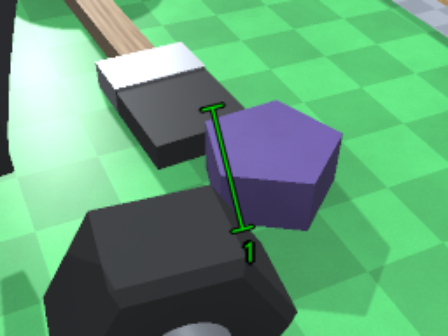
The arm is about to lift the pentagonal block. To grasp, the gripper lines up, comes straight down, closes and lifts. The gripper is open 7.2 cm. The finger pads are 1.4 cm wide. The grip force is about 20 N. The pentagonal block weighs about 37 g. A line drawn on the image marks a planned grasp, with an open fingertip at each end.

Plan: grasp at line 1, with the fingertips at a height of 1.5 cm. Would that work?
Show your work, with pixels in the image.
Open fingertips: (212, 107) and (242, 229)
Way in: clear.
The fingers overlap it by 0.8 cm from their tips.
Width at the pads: 4.0 cm
Once gripped, the pads press on it about 20° from head-on.
Weight: about 37 g
Center of mass: (269, 164), 1.8 cm horizontally from the middle of where it's gripped
The pads can hold that.
Answer: Yes
